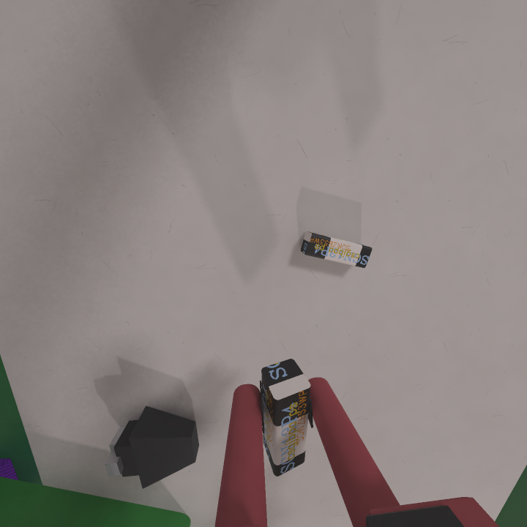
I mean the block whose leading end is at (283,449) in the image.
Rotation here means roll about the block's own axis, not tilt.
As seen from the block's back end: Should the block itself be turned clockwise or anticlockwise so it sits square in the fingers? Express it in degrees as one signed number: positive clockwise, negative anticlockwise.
17

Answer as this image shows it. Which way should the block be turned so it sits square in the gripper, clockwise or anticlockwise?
clockwise

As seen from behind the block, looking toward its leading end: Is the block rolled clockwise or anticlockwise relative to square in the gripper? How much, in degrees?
anticlockwise, 17°

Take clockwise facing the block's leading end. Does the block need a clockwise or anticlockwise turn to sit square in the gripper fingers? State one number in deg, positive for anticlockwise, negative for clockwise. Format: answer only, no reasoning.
17
